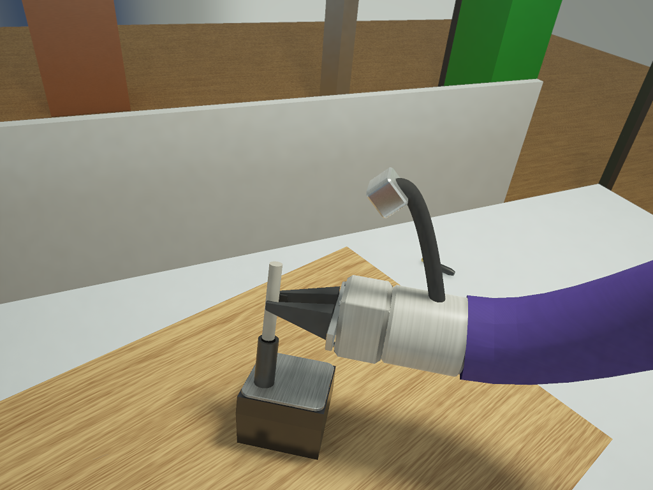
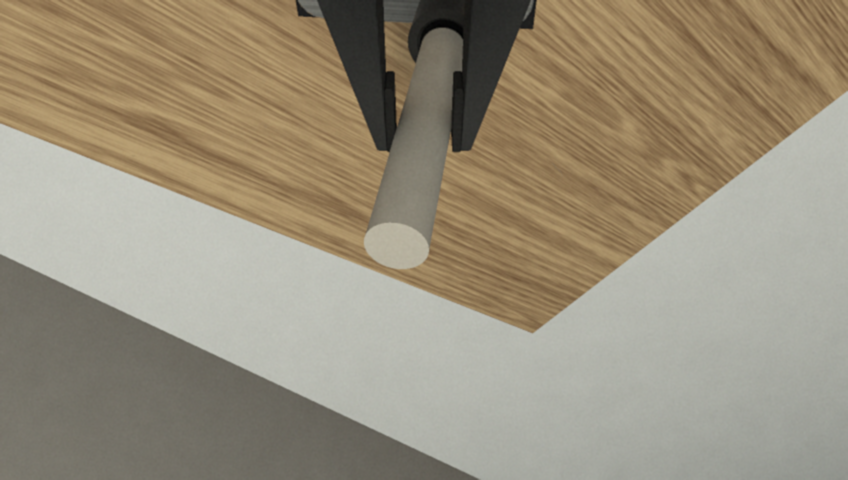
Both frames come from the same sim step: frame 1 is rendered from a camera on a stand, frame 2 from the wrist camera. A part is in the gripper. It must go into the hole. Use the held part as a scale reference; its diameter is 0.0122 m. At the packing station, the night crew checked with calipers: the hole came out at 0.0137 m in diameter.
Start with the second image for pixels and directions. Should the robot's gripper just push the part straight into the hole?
Yes. It's lined up and straight, so guide it straight in.

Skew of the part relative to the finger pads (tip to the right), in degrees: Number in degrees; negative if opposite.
7.8
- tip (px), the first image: (268, 337)
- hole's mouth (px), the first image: (268, 339)
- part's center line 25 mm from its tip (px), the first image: (270, 314)
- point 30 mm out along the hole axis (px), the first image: (271, 310)
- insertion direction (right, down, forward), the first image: [-0.13, 0.94, 0.31]
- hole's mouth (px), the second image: (443, 44)
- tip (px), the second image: (443, 49)
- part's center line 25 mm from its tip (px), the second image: (431, 98)
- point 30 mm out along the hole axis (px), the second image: (429, 104)
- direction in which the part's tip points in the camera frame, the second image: [0.14, -0.70, 0.70]
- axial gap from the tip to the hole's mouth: 2 mm
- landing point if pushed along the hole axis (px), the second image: (443, 46)
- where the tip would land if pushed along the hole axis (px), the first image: (268, 339)

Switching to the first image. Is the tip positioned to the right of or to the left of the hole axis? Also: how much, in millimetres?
1 mm left
